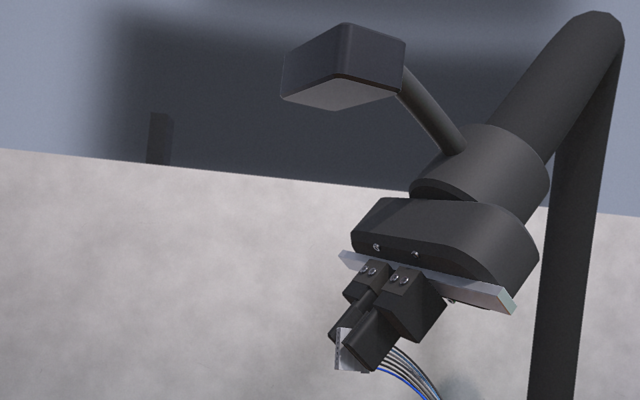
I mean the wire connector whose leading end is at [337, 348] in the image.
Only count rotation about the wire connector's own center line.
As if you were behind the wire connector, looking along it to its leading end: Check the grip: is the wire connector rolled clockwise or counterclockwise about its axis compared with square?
clockwise
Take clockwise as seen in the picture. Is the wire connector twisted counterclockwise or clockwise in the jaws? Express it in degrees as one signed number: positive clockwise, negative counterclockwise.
-17
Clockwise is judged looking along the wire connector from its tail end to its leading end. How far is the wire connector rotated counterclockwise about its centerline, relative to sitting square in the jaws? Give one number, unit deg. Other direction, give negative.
-17
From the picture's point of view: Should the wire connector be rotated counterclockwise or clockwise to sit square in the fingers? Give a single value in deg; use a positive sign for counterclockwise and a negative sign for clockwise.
-17
